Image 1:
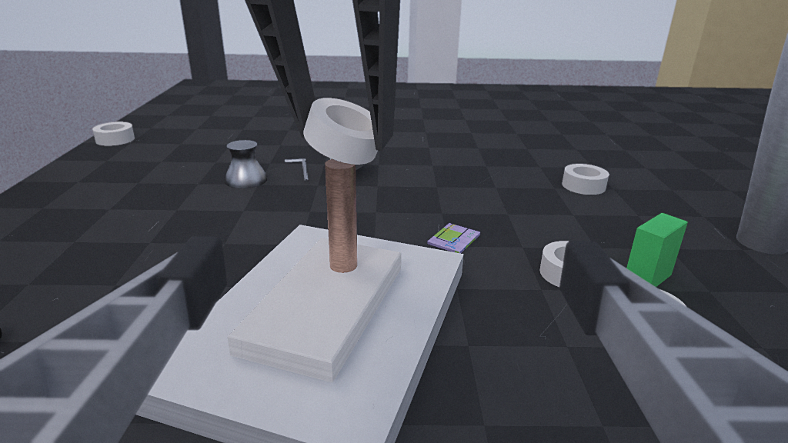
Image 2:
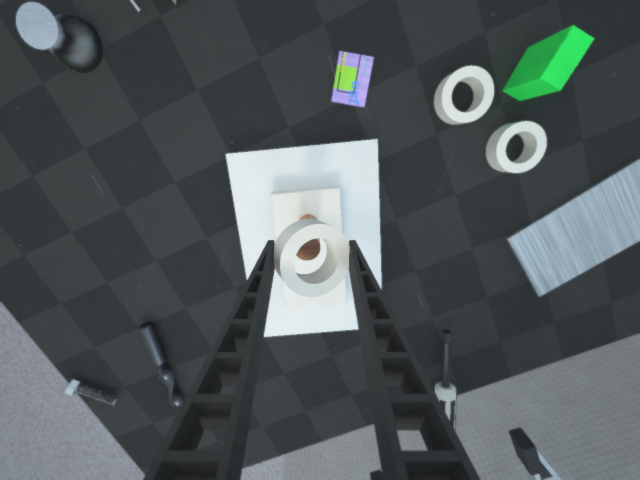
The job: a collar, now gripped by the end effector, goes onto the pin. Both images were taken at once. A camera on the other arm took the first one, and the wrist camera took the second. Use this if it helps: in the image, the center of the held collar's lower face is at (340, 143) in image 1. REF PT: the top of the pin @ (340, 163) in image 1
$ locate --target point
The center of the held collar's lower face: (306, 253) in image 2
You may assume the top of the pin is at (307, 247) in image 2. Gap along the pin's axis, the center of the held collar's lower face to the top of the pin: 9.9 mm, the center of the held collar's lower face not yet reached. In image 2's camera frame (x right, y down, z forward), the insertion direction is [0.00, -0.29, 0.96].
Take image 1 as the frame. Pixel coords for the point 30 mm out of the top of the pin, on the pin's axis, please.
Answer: (338, 100)
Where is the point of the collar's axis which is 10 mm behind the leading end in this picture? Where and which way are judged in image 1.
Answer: (346, 124)
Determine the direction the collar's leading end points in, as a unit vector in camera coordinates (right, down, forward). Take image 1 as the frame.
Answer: [-0.36, 0.76, 0.53]
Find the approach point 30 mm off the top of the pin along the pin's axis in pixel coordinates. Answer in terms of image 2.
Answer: (305, 269)
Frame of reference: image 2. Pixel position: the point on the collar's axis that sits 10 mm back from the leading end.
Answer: (314, 259)
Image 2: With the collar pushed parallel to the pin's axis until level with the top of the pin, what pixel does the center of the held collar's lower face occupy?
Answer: (306, 247)
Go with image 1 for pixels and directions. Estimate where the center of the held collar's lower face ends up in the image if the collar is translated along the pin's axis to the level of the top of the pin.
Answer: (340, 163)
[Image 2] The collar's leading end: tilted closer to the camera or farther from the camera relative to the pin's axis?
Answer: Farther
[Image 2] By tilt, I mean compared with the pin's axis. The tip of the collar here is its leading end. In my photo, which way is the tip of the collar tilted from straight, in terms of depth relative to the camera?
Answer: Away from the camera
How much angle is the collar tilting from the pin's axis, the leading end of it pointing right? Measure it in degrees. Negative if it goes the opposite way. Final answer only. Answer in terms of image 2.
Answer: -21
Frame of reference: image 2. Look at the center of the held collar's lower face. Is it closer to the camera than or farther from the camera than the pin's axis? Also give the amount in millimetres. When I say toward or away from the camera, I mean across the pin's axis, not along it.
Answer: 0.3 mm closer
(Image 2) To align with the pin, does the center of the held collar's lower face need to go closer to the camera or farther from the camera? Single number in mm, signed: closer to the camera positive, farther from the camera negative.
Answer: -0.3
